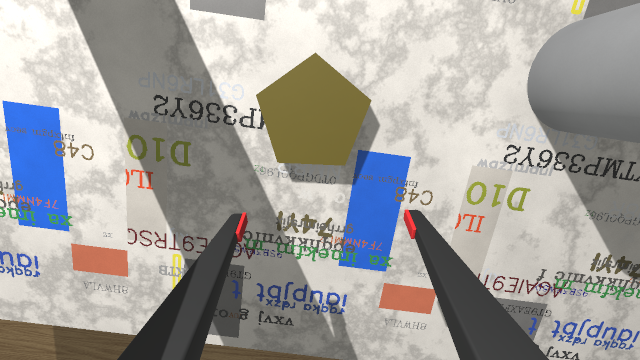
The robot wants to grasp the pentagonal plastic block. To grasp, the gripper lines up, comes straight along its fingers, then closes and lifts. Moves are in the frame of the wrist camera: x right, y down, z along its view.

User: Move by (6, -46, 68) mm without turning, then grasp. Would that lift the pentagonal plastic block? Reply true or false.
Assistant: false

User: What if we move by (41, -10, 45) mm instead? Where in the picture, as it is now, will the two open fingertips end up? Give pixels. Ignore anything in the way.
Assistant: (331, 191) and (450, 189)

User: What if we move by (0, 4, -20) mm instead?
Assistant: (235, 234) and (417, 230)

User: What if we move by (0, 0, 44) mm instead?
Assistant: (264, 208) and (383, 205)

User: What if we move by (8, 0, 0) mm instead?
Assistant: (264, 217) and (420, 213)

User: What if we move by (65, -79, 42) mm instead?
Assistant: (372, 76) and (493, 73)

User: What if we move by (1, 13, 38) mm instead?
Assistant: (263, 230) and (386, 228)

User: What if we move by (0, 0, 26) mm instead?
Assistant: (258, 211) and (390, 208)

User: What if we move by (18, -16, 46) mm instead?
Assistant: (295, 182) and (413, 179)
